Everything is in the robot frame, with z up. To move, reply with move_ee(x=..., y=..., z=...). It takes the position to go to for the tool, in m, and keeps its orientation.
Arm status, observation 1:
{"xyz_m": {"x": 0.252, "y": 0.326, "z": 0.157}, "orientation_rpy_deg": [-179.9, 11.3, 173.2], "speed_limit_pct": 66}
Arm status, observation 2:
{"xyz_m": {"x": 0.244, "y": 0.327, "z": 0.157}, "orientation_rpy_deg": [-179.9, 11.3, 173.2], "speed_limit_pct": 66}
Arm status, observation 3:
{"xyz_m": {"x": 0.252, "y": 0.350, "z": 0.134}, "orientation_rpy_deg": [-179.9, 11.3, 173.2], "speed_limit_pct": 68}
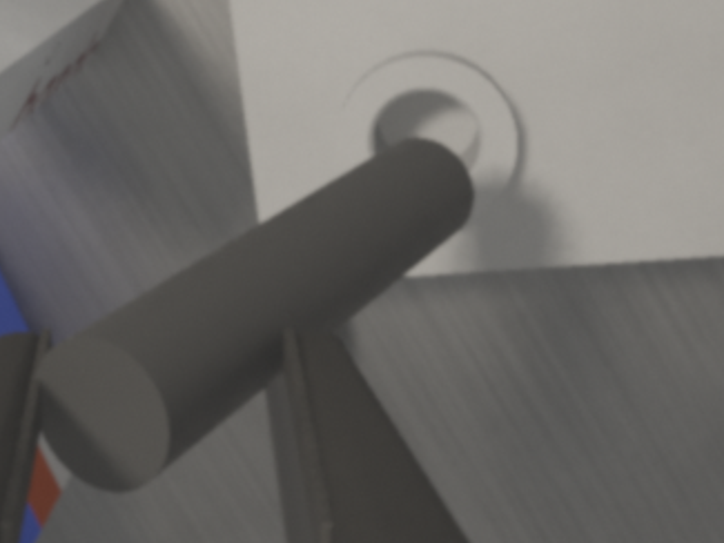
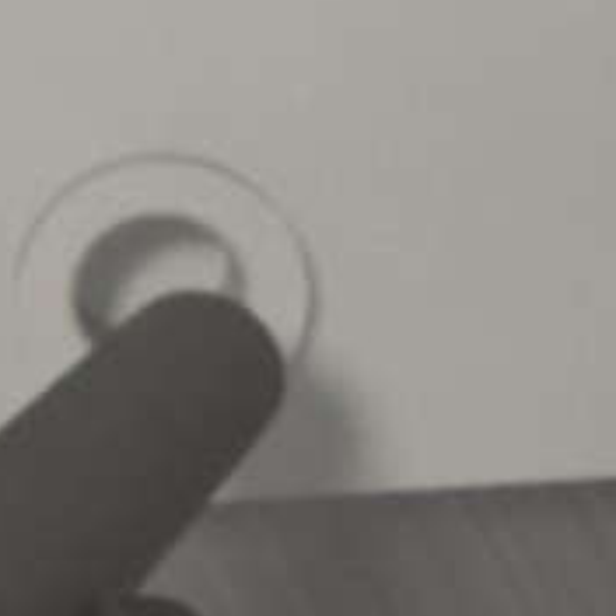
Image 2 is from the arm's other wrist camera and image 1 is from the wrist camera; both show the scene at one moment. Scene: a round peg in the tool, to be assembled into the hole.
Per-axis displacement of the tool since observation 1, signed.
{"x": 0.000, "y": 0.024, "z": -0.023}
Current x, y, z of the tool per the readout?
{"x": 0.252, "y": 0.350, "z": 0.134}
